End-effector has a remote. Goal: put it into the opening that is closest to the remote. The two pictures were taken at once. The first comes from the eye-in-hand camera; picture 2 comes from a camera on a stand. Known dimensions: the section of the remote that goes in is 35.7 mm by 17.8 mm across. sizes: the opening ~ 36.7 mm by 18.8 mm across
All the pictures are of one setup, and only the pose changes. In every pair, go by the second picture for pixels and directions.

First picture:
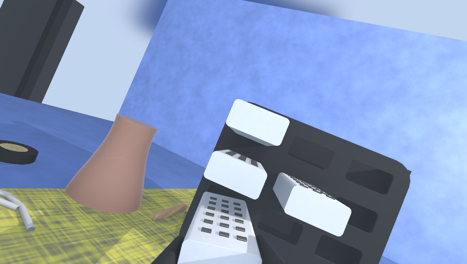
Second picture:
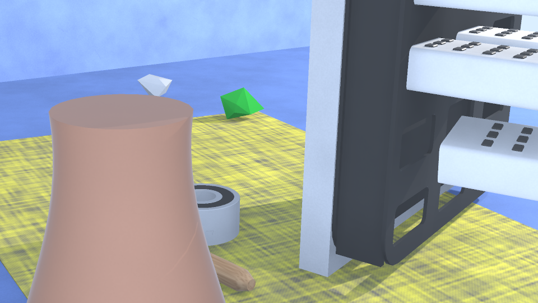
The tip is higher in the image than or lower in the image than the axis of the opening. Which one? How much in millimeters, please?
lower, 0.1 mm
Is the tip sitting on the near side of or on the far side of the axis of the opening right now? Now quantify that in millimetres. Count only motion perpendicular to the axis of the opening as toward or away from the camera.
0.0 mm
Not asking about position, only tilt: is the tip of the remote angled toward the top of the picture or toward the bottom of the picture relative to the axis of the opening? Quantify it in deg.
down, 2°
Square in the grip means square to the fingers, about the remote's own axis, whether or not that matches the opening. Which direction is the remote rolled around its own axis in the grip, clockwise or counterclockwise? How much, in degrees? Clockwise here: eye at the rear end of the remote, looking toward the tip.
clockwise, 14°
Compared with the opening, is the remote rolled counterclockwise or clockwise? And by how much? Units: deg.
counterclockwise, 9°
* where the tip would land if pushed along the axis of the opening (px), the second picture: (418, 141)
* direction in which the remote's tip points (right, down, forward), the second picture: [-0.89, -0.16, 0.43]

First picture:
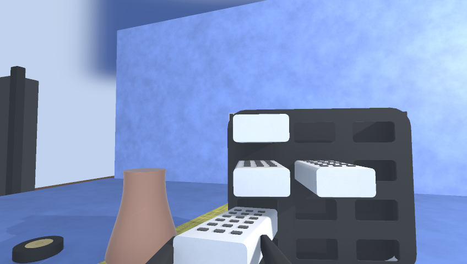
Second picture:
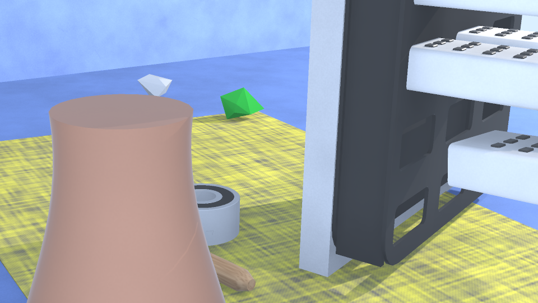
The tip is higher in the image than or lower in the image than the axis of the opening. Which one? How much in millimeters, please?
lower, 1.9 mm
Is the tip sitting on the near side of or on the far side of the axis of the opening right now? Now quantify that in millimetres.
near side, 2.9 mm
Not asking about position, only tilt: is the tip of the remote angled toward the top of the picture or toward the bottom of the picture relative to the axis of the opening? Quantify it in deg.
down, 1°
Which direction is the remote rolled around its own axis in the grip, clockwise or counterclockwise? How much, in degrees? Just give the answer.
clockwise, 1°
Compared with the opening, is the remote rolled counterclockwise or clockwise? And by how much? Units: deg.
0°
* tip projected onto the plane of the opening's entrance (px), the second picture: (414, 145)
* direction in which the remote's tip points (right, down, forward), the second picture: [-0.66, -0.15, 0.73]

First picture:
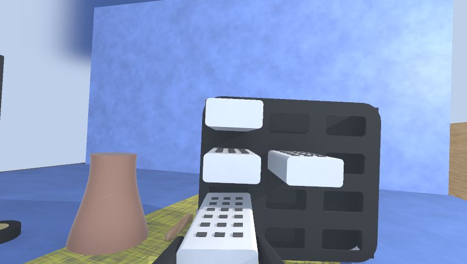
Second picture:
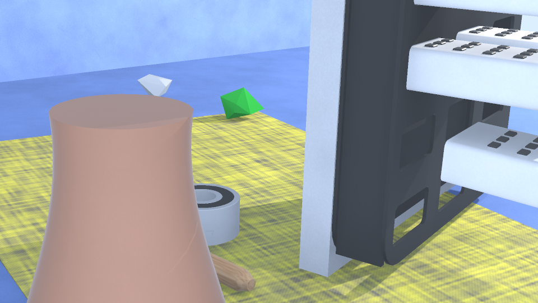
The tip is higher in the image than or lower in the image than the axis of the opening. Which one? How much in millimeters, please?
lower, 0.2 mm
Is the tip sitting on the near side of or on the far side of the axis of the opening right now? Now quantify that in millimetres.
near side, 0.4 mm
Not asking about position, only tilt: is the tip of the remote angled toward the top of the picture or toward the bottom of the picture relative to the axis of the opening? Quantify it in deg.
up, 3°
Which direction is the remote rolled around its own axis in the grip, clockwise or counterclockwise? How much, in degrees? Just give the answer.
0°
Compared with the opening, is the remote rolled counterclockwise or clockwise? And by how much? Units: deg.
counterclockwise, 3°
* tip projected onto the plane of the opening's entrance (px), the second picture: (417, 142)
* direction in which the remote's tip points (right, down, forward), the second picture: [-0.80, -0.24, 0.55]

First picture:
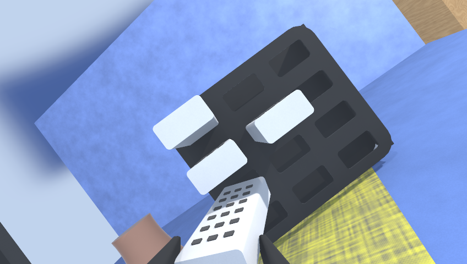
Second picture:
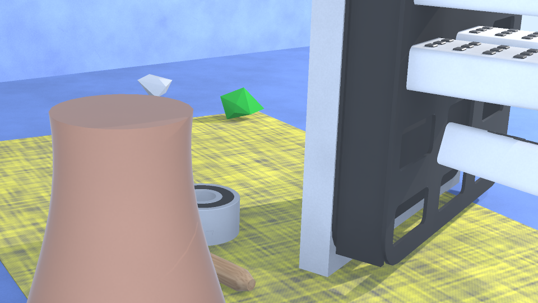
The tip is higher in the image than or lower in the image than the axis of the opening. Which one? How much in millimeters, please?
higher, 1.5 mm
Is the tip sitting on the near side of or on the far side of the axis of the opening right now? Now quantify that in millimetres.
far side, 1.5 mm
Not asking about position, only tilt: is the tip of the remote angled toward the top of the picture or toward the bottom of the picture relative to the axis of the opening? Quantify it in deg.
up, 5°
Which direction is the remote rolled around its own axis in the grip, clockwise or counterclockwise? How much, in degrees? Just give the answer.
counterclockwise, 22°
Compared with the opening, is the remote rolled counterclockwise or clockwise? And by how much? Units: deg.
clockwise, 16°
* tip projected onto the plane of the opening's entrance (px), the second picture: (420, 138)
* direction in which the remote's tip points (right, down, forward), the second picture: [-0.62, -0.24, 0.74]

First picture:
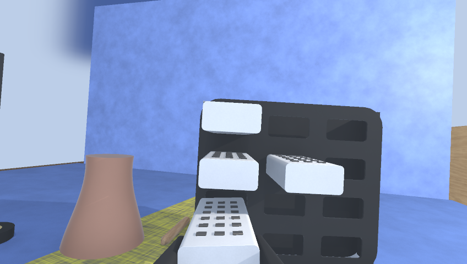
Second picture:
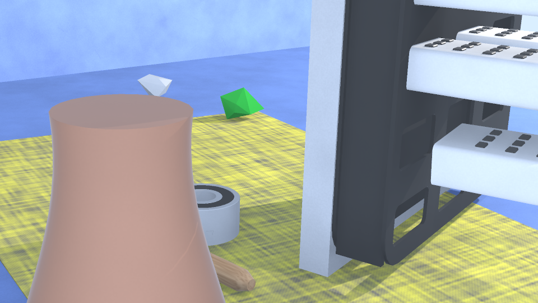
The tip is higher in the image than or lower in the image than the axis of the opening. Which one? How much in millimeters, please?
lower, 2.3 mm
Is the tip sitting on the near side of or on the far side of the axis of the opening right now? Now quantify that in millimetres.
near side, 2.6 mm
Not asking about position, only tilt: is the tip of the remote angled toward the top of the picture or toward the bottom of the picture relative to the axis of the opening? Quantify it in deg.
down, 1°
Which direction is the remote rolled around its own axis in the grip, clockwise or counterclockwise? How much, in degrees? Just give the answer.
0°
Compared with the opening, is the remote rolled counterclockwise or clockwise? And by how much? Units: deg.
counterclockwise, 4°
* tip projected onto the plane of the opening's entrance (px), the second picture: (415, 146)
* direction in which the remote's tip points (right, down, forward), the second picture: [-0.84, -0.17, 0.52]

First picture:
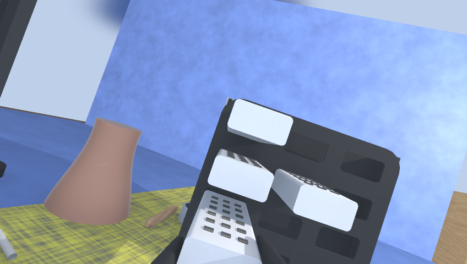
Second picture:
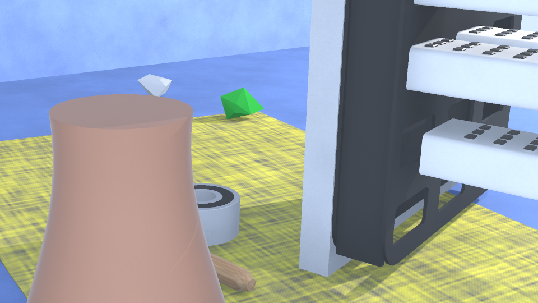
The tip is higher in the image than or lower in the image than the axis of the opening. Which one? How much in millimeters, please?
0.0 mm
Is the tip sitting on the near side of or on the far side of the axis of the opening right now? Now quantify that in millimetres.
near side, 0.1 mm
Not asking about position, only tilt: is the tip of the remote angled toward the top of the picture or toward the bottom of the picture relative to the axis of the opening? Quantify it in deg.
0°
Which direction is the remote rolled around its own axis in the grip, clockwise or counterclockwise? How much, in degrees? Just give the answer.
clockwise, 20°
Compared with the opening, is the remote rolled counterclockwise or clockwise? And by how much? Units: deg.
0°
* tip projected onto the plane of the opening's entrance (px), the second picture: (418, 141)
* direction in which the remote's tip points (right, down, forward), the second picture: [-0.83, -0.19, 0.52]
